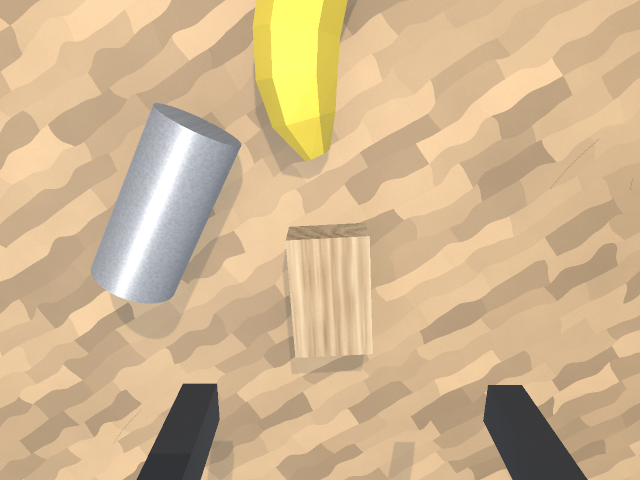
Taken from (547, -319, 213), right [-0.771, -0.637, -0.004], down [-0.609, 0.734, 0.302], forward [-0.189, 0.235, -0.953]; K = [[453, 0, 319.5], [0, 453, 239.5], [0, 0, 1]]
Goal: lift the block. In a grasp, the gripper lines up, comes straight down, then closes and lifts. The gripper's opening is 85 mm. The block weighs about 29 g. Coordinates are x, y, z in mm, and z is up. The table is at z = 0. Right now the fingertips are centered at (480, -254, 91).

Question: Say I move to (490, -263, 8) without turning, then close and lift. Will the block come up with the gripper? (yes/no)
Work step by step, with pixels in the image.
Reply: Open fingertips: (249, 268) and (424, 269)
Their height above the table: 8 mm
Way in: clear.
The fingers overlap it by 15 mm from their tips.
Width at the pads: 37 mm
Once gripped, the pads press on it head-on.
Weight: about 29 g
Center of mass: (330, 289), 9 mm horizontally from the middle of where it's gripped
The pads can hold that.
Answer: yes
